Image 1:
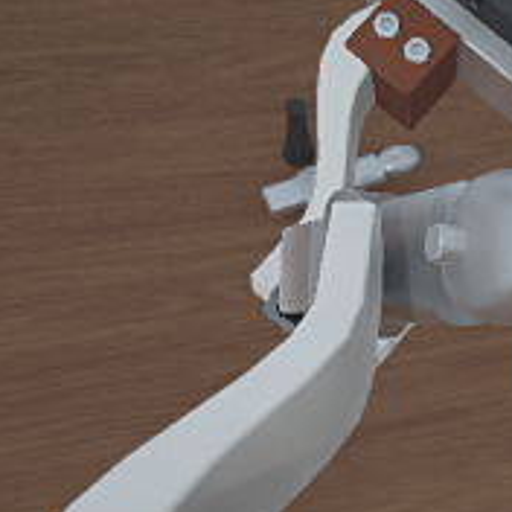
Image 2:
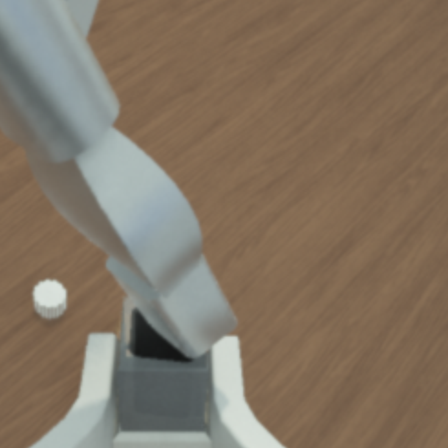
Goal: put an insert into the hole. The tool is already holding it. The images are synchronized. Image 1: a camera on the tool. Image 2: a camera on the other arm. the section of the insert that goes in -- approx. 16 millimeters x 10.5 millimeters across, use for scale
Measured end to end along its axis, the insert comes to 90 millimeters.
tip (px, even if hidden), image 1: (306, 271)
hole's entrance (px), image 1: (325, 293)
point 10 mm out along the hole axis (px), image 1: (317, 289)
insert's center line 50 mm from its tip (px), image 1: (415, 259)
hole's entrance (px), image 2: (162, 330)
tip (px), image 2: (191, 322)
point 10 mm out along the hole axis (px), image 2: (163, 284)
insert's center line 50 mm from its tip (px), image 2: (29, 73)
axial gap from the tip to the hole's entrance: 3 mm
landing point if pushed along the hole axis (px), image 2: (190, 334)
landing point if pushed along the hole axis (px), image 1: (309, 272)
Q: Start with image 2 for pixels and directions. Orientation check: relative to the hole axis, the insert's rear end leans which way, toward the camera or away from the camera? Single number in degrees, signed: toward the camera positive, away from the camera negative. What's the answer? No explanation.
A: 17
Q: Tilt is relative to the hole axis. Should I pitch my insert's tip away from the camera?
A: No.
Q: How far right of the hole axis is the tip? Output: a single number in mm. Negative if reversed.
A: 5
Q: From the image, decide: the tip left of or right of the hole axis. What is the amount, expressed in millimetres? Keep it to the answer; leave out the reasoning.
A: right, 5 mm
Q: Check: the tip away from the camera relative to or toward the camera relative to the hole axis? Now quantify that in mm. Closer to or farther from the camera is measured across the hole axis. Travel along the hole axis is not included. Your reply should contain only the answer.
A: toward, 1 mm
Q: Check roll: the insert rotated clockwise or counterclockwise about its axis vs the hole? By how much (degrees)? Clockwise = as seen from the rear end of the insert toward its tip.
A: counterclockwise, 37°
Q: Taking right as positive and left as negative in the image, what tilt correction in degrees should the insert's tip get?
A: -22°
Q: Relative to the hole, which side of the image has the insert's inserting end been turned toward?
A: Right
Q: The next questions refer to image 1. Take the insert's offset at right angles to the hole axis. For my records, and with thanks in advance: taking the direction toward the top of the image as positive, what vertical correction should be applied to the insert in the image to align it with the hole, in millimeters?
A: -4 mm
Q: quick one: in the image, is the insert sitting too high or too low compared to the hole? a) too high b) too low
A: a
